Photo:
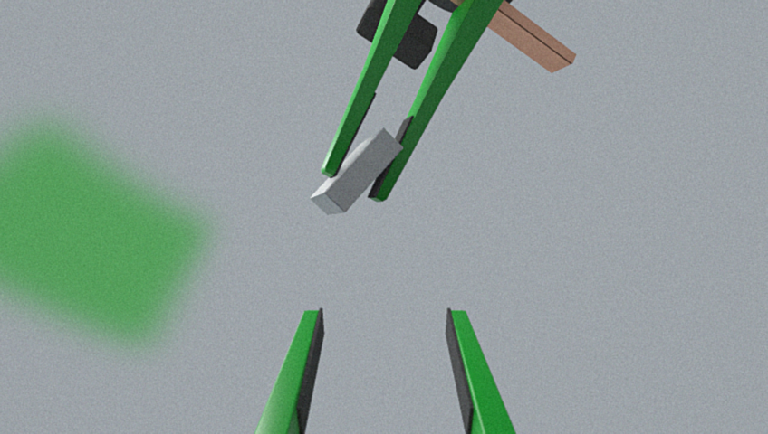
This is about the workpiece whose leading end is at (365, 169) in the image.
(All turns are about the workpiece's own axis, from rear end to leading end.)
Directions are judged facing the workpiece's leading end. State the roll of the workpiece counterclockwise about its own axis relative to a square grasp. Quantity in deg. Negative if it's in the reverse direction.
-17
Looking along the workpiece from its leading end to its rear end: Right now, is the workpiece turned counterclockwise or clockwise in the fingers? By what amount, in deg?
17 degrees clockwise
